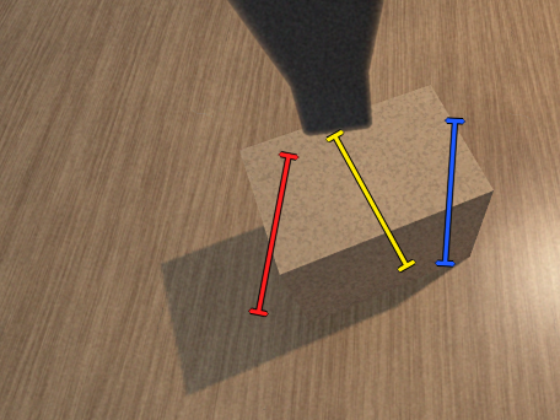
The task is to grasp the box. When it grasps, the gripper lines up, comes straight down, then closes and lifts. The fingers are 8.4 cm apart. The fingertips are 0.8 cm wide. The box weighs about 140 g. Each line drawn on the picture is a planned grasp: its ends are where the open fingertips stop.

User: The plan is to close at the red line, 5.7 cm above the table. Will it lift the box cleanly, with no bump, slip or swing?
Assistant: No.
